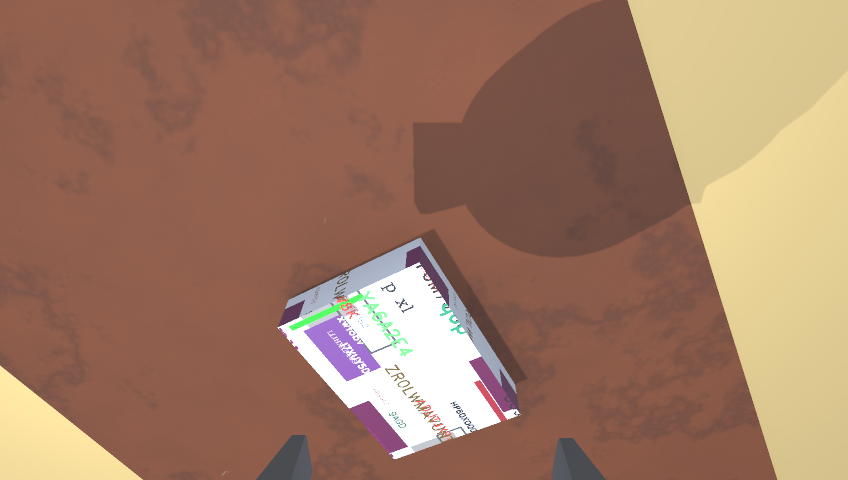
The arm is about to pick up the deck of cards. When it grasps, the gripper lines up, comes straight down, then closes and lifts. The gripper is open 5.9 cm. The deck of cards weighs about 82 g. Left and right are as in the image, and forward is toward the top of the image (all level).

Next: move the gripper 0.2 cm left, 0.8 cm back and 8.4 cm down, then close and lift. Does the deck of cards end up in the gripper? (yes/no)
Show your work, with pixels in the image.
Open fingertips: (351, 280) and (504, 281)
Their height above the table: 1.0 cm
Way in: a finger hits the deck of cards at (350, 303).
Answer: no
